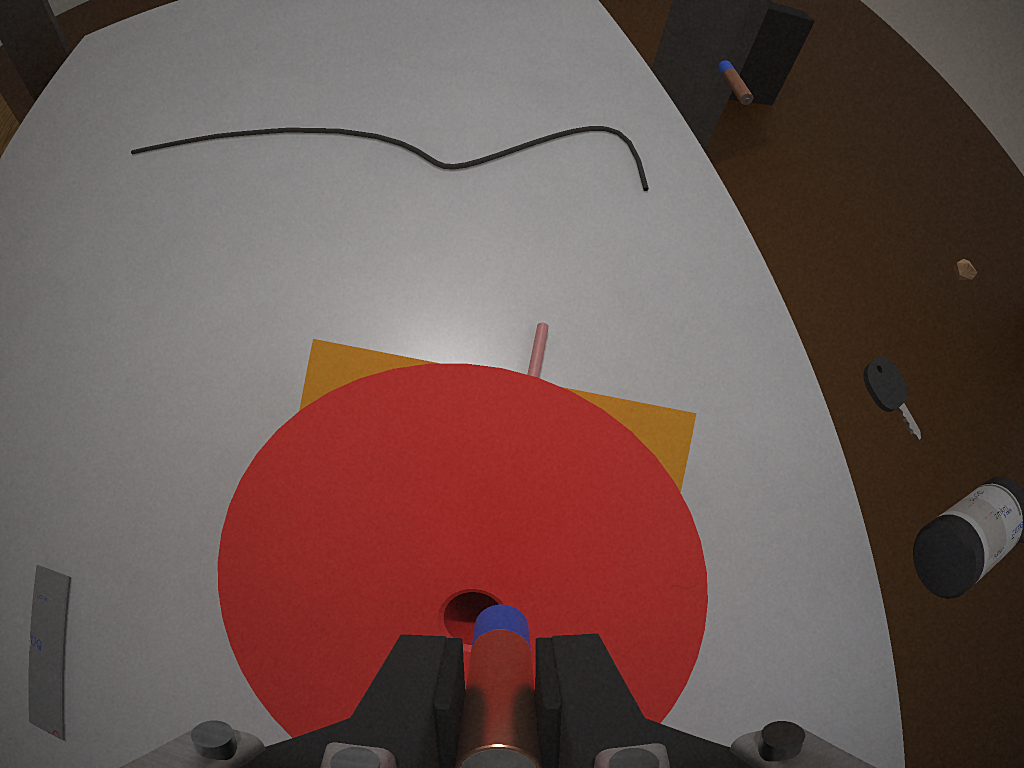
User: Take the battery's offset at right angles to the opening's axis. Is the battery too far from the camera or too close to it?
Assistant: Too close to the camera, by 4 mm.
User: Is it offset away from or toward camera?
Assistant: Toward
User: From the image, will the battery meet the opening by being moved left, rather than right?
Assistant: Yes
